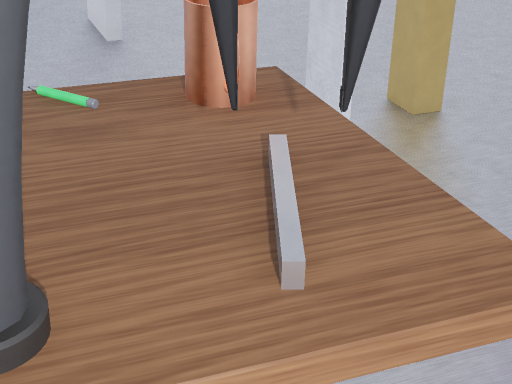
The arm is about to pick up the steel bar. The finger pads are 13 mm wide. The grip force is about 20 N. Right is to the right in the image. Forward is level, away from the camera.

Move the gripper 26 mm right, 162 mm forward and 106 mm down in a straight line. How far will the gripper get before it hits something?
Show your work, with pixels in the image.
Path of the gripper's tip: [288, 108] to [304, 151]
Height above the table: 93 mm to -13 mm
After 172 mm, a finger hits the table at [342, 145].
Answer: About 172 mm
